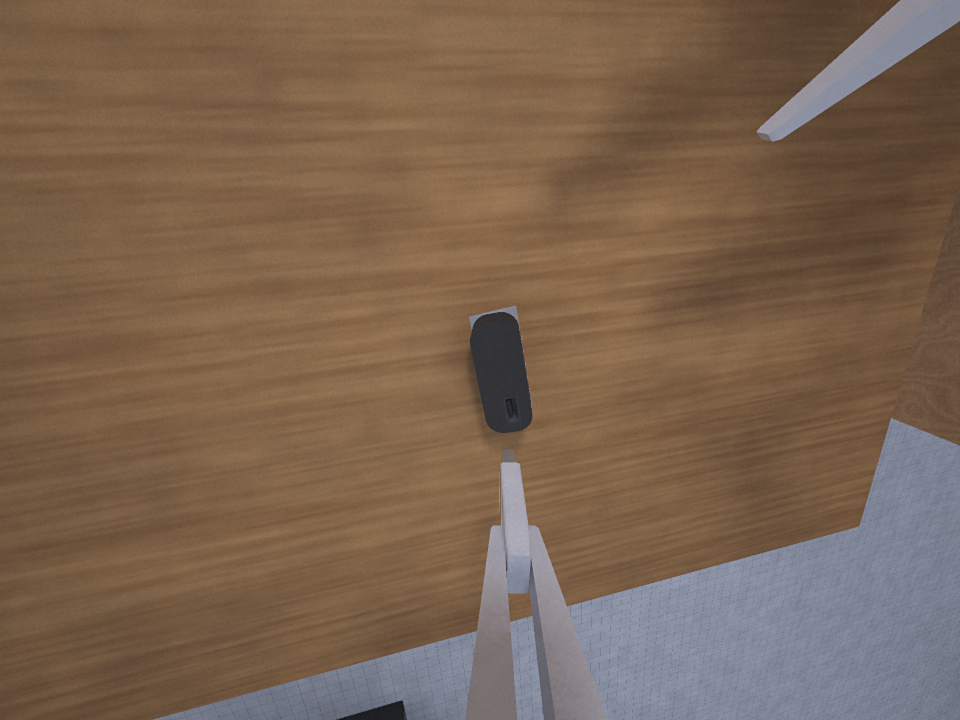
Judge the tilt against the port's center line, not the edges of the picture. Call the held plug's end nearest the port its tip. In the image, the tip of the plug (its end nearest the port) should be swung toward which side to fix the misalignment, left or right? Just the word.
right
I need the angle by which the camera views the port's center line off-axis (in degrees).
29.0°
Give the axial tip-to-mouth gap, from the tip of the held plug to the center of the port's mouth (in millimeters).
41.1 mm
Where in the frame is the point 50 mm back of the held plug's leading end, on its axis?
(517, 563)
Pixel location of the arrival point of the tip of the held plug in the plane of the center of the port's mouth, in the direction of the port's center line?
(506, 411)
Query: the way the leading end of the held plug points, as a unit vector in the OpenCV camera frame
[0.00, -0.38, 0.92]
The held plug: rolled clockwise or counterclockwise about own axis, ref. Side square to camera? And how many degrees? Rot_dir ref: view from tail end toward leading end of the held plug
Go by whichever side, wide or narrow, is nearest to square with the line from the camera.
clockwise, 6.5°
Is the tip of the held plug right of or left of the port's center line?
left
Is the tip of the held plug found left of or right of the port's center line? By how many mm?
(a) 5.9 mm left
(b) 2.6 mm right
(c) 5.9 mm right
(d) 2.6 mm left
d
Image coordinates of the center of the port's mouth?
(512, 409)
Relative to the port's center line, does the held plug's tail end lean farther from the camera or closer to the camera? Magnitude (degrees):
farther, 0.2°
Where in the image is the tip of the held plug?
(507, 461)
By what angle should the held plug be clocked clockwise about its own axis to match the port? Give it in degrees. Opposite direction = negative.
-11.1
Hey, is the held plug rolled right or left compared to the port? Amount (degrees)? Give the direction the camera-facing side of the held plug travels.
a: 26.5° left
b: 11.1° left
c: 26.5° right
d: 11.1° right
d
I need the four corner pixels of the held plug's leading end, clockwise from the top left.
(502, 448), (513, 449), (512, 473), (501, 473)
